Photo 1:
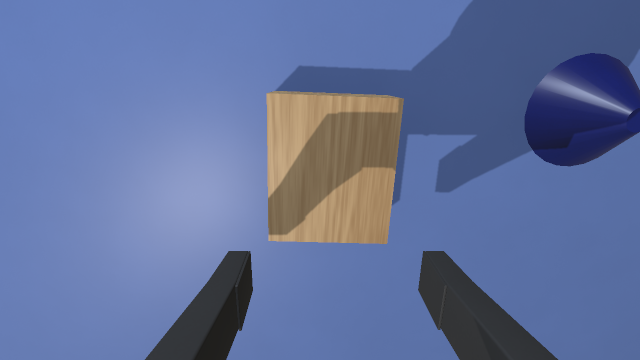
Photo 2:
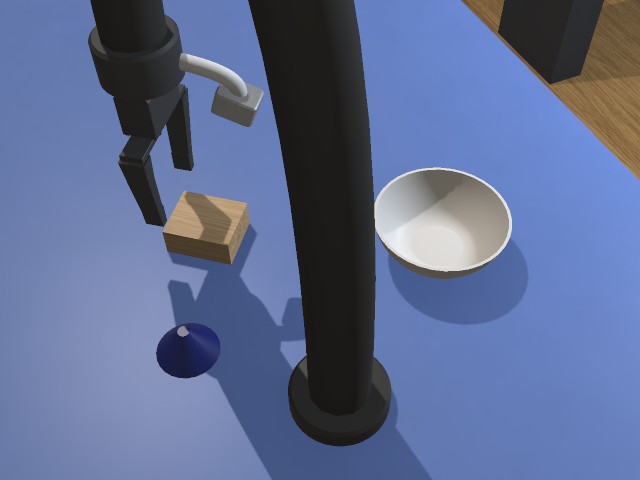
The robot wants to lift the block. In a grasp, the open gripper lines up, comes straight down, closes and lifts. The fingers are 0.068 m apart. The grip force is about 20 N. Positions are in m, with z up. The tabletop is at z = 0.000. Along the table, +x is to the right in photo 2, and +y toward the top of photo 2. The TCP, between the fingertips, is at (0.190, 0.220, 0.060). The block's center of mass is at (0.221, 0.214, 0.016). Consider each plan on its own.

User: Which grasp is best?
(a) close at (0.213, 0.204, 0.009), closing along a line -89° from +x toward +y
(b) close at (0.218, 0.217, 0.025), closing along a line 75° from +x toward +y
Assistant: (b)
